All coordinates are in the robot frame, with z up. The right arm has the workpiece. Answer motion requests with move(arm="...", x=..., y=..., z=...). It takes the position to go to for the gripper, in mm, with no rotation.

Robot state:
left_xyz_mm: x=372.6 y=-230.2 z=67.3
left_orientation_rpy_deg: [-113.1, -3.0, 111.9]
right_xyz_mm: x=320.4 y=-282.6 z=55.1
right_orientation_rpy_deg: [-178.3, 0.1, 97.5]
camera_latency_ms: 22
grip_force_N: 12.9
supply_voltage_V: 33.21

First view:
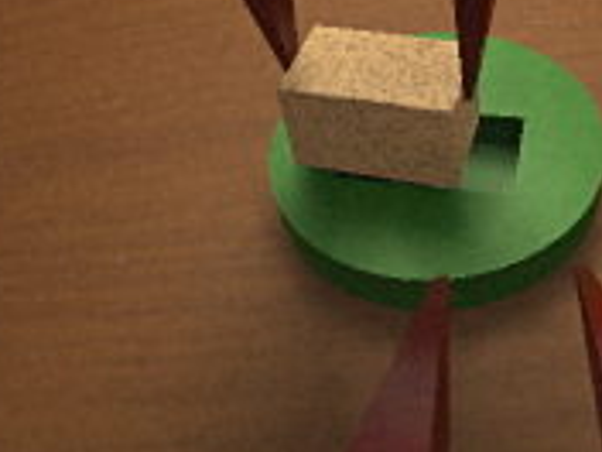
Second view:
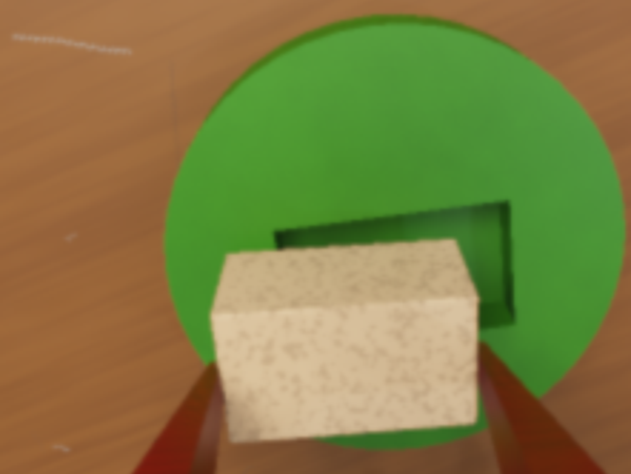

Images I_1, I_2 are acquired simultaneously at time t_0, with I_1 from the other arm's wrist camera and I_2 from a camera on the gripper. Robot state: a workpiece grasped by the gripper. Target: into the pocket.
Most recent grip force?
12.9 N
